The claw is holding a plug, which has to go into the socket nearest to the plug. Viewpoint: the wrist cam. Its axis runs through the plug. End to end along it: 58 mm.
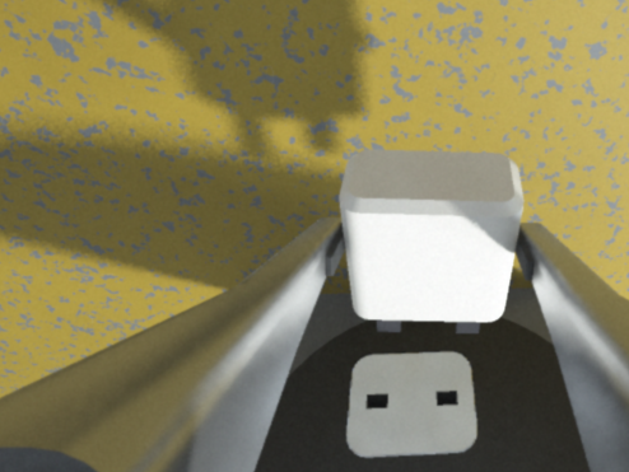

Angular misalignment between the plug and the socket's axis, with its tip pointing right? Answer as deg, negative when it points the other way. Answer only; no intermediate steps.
0
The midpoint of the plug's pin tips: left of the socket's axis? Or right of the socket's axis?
Right
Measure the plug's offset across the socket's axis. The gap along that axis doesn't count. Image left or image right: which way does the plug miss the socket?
Image right
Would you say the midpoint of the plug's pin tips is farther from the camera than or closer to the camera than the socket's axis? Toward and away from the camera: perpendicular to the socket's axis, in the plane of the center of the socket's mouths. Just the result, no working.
Farther
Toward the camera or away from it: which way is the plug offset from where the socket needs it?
Away
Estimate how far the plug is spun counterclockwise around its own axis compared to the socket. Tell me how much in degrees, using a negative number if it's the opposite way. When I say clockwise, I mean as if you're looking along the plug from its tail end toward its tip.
-3
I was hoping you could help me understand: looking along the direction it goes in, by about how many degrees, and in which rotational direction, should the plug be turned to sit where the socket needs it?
3° counterclockwise
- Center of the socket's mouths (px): (412, 399)
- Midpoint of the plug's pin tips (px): (428, 327)
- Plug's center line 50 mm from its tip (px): (431, 202)
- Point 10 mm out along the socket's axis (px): (412, 384)
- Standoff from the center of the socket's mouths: 32.6 mm
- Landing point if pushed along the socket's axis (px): (426, 382)
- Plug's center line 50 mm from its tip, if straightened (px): (431, 202)
